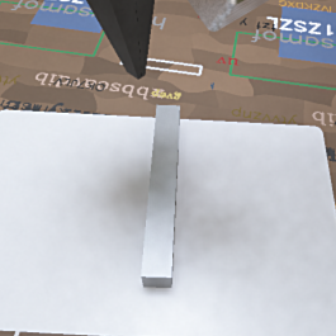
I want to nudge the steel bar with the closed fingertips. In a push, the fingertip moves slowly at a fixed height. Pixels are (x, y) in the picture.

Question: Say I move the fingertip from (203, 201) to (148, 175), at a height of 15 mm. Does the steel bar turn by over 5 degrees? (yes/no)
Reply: no

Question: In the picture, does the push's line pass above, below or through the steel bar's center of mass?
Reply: Through it

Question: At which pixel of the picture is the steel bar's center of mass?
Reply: (163, 187)
